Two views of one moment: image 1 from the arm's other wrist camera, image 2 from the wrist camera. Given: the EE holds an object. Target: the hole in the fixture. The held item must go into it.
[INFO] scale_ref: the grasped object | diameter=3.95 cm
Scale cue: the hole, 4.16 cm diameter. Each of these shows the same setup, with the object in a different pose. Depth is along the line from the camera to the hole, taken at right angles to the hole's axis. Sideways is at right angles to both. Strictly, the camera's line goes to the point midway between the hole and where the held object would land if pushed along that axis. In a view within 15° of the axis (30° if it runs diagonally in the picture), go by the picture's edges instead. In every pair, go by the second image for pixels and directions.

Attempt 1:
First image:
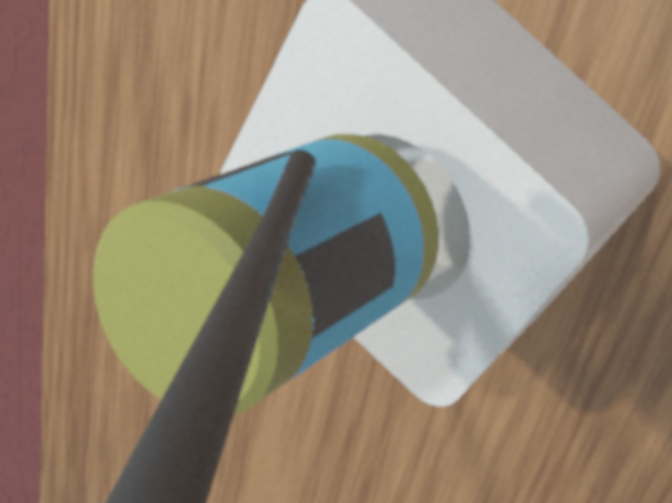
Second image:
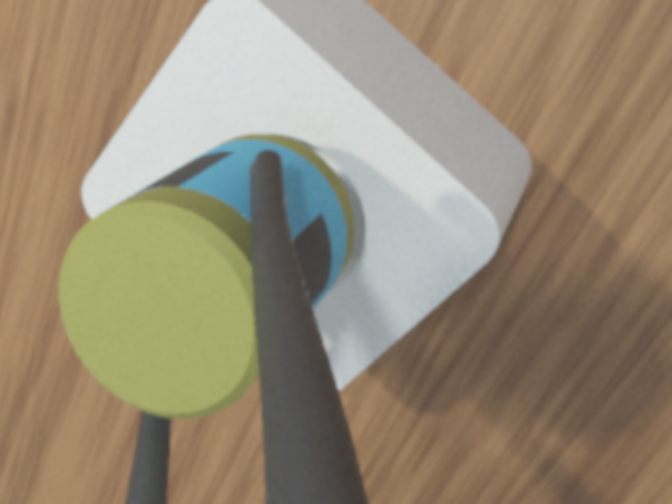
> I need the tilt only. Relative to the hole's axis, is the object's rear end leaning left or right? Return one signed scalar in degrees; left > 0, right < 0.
-2
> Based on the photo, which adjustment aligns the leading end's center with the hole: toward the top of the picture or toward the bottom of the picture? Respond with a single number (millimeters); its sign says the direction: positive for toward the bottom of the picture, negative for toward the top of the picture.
6
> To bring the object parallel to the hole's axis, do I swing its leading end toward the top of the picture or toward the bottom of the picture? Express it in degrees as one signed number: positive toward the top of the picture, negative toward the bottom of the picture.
5
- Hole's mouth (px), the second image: (279, 219)

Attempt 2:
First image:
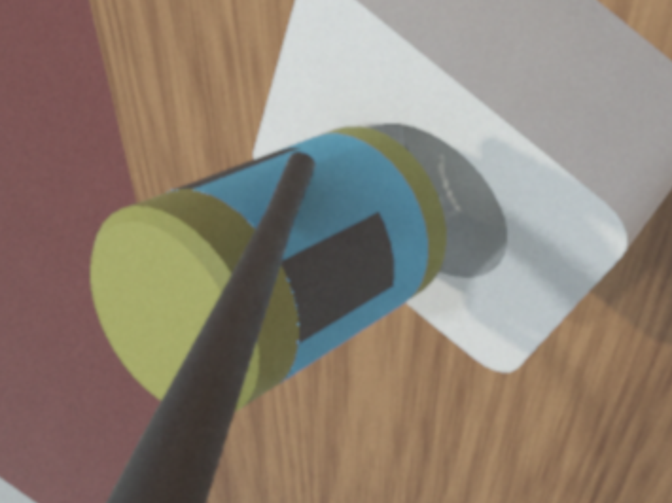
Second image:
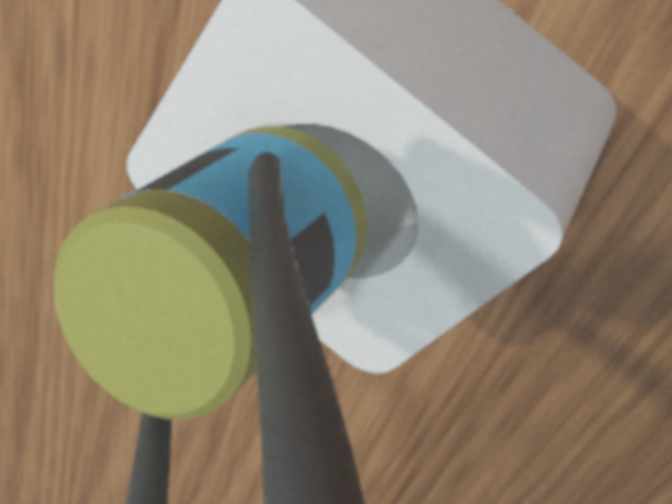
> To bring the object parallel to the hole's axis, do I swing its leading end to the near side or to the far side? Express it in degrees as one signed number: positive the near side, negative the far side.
16
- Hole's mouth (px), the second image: (327, 204)

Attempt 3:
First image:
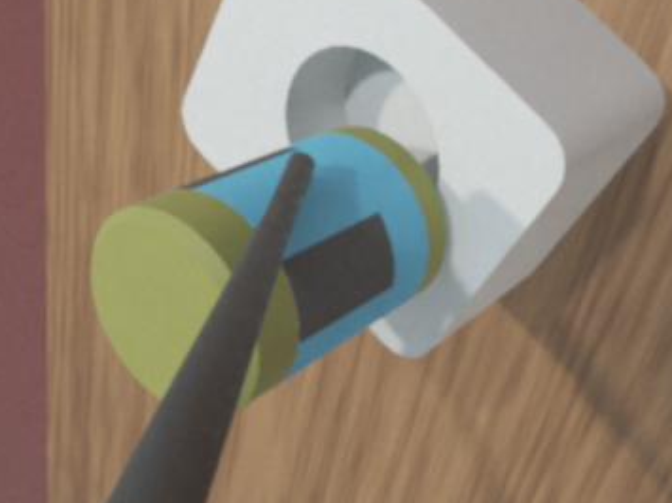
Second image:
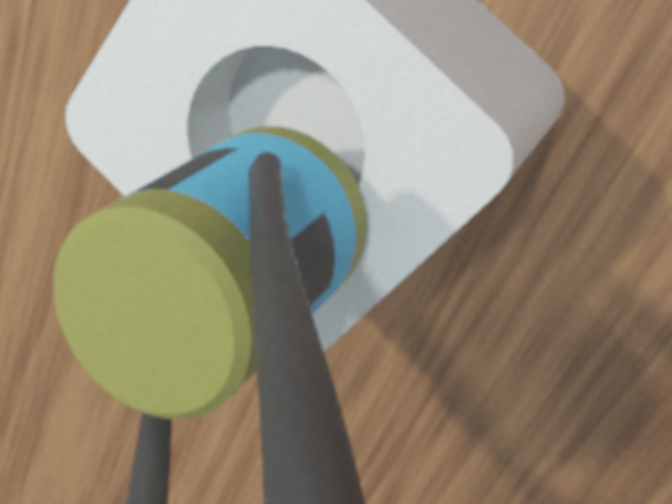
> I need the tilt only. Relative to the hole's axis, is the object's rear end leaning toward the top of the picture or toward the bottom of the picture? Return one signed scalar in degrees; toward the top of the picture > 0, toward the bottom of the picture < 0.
1
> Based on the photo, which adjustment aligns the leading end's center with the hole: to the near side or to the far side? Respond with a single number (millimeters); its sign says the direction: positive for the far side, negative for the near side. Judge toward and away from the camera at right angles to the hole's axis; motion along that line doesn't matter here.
-7
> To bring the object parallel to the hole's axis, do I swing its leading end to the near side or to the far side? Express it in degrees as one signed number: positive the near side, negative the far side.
2
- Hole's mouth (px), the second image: (271, 144)
